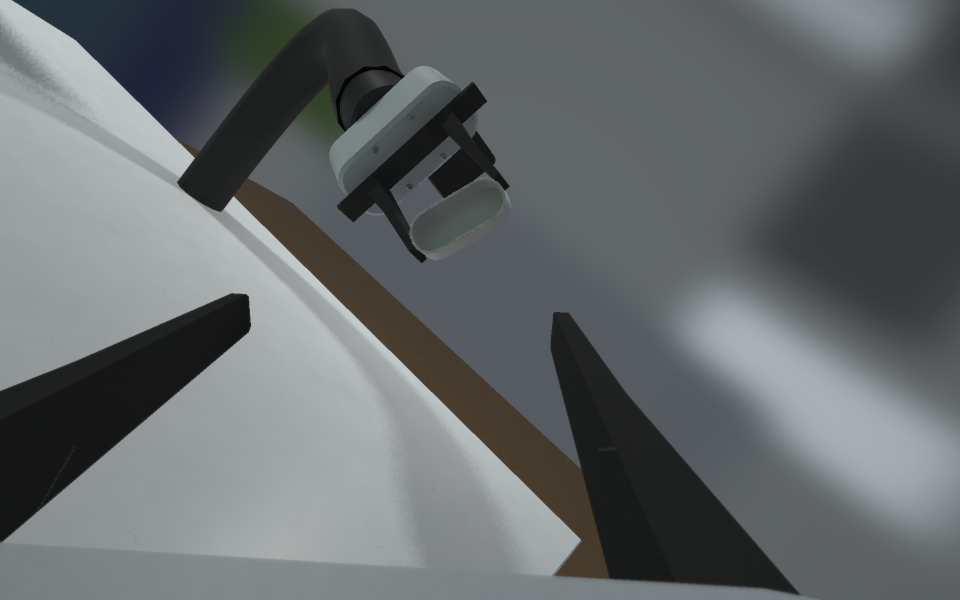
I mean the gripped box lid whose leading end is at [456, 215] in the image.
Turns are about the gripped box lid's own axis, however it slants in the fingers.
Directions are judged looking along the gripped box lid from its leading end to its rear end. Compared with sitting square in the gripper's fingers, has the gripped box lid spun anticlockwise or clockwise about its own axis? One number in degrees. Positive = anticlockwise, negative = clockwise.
-12.1
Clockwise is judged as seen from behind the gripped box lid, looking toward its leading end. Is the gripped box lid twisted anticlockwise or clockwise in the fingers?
anticlockwise
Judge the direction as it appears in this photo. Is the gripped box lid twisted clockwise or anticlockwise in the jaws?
clockwise
